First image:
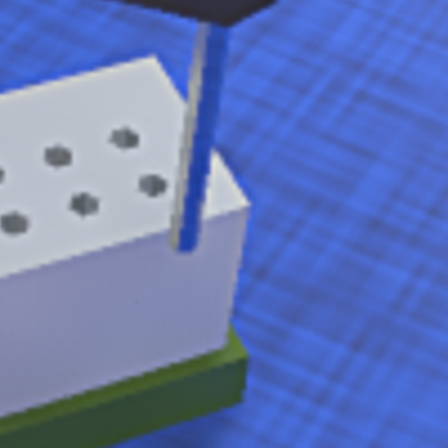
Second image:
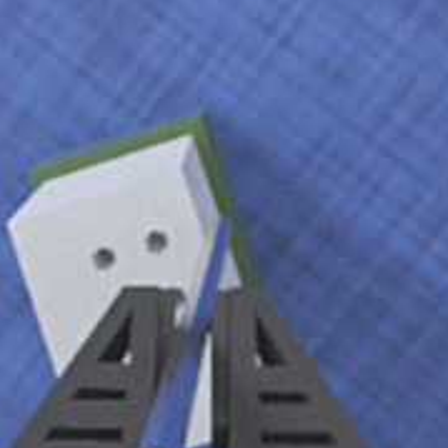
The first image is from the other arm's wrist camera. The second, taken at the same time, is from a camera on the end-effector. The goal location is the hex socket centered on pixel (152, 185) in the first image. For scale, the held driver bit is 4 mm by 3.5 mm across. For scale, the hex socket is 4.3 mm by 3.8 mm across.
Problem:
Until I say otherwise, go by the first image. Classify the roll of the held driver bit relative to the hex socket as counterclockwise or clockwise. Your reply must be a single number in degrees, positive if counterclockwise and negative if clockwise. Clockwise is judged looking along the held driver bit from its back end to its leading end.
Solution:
-19

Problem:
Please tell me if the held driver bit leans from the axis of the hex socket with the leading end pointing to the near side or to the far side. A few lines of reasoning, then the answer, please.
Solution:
If it were straight, the held driver bit would be seen about 41° from end-on
It's seen about 43° from end-on
Its back end leans 43 - 41 = 2° to the far side, so its leading end points to the near side
=> Near side

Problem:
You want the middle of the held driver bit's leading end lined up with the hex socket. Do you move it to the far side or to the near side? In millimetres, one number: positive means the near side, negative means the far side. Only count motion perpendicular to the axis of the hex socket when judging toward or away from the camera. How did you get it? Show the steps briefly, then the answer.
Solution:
The first image: leading end at [182, 244], hex socket at [152, 185]
The second image: leading end at [220, 226], hex socket at [156, 242]
Let g be the gap along the axis, d the offset away from the first image's camera, and s the offset to the right in the first image
s ≈ 4.8 mm
In the first image it looks -7.0 mm out along the axis: 0.68 g + 0.73 d - 0.01 s = -7.0
In the second image it looks 9.1 mm across the axis (right is positive): -0.99 d - 0.12 s = 9.1
Solving: g = 0.3 mm, d = -9.8 mm
=> -9.8

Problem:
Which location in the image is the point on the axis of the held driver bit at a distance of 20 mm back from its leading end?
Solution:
[199, 130]

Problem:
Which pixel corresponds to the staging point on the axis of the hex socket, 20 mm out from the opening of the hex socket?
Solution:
[165, 74]

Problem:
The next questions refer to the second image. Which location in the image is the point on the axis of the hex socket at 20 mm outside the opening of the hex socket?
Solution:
[143, 281]

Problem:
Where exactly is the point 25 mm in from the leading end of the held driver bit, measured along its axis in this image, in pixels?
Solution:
[208, 272]

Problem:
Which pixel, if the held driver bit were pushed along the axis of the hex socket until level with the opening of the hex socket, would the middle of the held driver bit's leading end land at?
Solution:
[220, 226]

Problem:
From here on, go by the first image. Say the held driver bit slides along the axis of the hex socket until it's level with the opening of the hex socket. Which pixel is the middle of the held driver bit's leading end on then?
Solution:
[182, 245]
